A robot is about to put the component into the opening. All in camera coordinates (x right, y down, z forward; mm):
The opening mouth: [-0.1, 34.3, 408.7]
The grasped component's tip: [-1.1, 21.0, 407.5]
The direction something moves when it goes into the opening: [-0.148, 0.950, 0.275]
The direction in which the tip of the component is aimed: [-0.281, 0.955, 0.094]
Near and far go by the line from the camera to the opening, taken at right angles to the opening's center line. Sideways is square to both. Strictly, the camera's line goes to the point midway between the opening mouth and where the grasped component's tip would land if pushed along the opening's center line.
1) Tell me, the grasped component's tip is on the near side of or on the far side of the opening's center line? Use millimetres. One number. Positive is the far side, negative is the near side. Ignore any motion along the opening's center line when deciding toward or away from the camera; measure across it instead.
+2.4
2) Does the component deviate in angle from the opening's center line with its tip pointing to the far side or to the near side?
Near side
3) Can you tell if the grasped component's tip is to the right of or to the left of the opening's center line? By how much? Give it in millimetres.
Left, 3.0 mm
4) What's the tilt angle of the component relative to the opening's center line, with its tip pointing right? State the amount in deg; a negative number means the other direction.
-7
